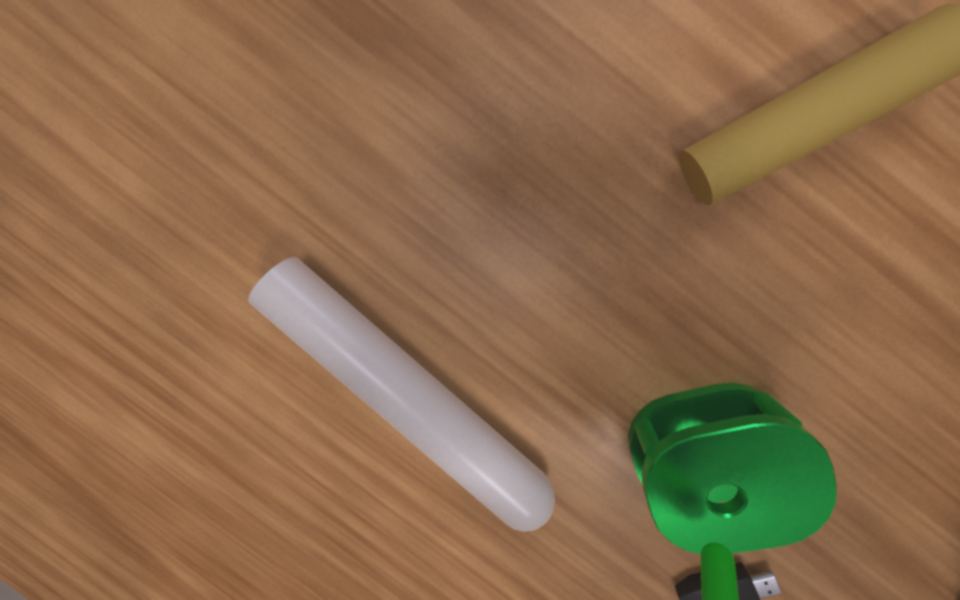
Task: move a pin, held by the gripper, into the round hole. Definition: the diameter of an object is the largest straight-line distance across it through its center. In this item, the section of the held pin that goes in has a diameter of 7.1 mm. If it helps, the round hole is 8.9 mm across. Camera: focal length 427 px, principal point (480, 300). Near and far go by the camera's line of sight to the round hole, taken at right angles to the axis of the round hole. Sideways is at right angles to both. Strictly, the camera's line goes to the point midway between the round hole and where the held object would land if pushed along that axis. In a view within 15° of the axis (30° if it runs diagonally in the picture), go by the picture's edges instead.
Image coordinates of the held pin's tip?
(716, 546)
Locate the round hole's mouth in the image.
(726, 500)
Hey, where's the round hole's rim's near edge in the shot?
(719, 487)
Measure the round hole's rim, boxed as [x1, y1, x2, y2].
[708, 485, 745, 515]
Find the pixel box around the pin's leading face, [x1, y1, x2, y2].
[708, 541, 724, 551]
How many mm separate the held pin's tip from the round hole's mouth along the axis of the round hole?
8.2 mm
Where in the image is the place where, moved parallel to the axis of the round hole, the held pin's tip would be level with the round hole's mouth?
(704, 522)
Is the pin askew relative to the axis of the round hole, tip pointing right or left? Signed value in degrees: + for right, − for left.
+18.6
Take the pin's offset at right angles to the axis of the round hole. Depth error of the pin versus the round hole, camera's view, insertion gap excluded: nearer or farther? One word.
farther
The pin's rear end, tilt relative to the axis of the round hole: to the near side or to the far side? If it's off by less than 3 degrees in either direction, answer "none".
none
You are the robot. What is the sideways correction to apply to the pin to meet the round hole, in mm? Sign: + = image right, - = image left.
+7.6 mm
